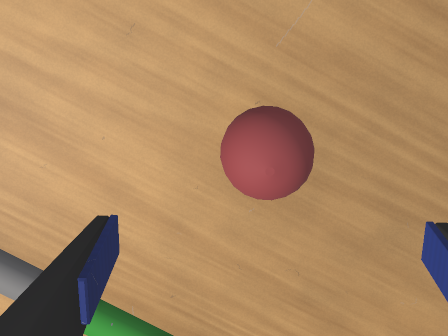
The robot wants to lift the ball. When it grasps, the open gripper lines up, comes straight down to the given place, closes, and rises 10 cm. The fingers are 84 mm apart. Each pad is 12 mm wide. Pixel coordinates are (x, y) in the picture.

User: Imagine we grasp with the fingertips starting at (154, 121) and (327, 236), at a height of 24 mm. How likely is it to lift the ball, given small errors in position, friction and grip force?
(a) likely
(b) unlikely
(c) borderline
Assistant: c
